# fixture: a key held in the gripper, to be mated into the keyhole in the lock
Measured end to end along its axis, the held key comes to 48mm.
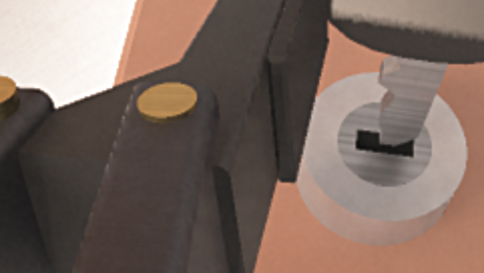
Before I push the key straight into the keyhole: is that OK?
Yes. It's lined up and straight, so push it straight in.
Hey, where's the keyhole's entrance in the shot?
[385, 143]
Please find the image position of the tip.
[387, 136]
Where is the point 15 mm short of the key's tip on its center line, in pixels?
[408, 77]
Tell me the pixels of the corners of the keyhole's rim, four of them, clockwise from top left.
[356, 129], [414, 137], [413, 157], [355, 149]
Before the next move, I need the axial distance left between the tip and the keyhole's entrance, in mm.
2
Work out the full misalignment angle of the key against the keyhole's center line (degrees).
0
